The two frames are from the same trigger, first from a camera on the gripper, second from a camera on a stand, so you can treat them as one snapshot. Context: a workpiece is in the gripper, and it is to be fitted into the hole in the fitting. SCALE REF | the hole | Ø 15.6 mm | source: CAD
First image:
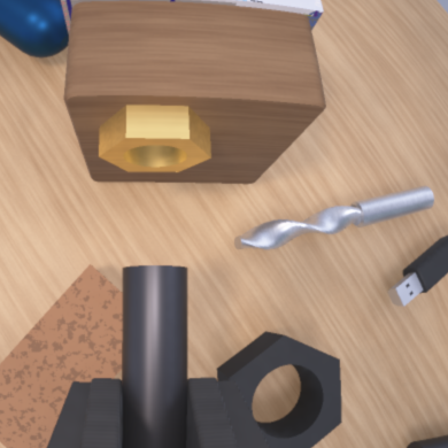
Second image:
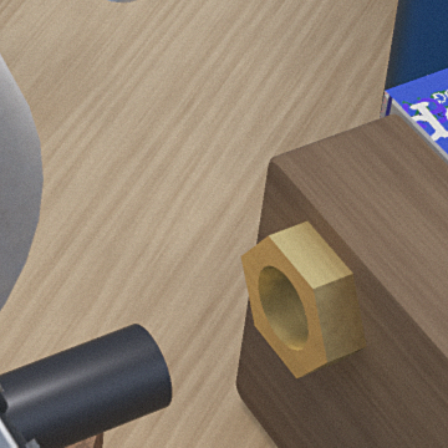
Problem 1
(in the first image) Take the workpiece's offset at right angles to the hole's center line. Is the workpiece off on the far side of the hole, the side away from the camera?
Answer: Yes

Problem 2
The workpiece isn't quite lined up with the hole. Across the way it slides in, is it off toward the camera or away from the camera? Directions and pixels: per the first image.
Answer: away
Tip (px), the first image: [155, 268]
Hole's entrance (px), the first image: [155, 156]
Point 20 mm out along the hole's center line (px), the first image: [155, 238]
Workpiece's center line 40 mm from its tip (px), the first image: [154, 435]
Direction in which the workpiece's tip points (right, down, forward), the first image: [0.00, -0.99, 0.14]
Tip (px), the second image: [149, 365]
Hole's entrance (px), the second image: [282, 307]
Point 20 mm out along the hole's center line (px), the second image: [183, 346]
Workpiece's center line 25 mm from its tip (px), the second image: [19, 415]
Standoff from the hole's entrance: 27 mm
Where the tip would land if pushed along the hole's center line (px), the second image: [281, 314]
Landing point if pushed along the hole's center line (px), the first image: [154, 159]

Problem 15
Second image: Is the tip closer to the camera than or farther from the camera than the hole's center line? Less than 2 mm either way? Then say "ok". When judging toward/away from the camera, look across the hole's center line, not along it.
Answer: ok

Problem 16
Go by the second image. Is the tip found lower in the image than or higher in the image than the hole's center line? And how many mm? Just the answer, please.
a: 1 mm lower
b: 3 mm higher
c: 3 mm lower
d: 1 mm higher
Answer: a

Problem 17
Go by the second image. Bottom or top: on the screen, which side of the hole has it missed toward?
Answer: bottom
